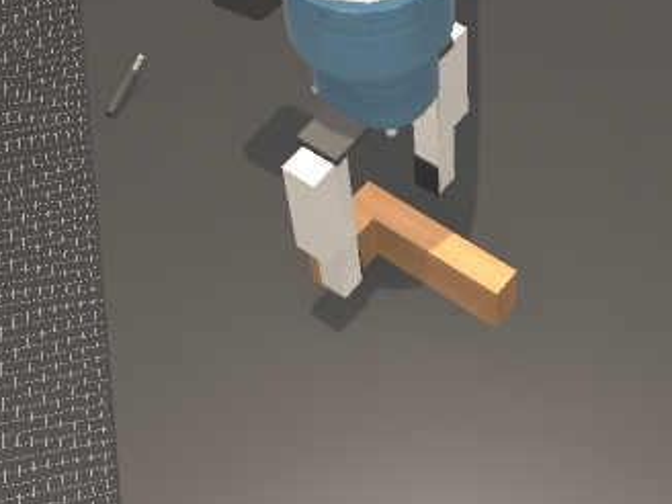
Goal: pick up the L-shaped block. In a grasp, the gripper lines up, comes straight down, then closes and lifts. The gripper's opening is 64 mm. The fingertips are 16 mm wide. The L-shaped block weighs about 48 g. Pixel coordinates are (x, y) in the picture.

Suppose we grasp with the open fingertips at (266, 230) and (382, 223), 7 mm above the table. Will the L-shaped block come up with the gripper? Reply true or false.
false
